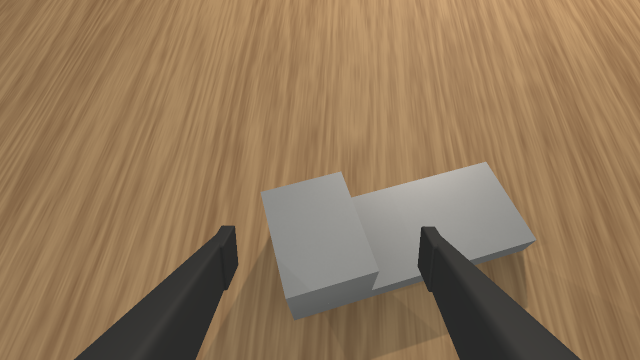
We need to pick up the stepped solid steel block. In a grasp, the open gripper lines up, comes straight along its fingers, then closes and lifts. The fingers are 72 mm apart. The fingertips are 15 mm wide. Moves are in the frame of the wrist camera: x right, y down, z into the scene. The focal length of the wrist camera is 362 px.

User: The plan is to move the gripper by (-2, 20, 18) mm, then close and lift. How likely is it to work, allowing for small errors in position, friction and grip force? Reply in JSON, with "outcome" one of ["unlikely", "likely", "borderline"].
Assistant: {"outcome": "borderline"}
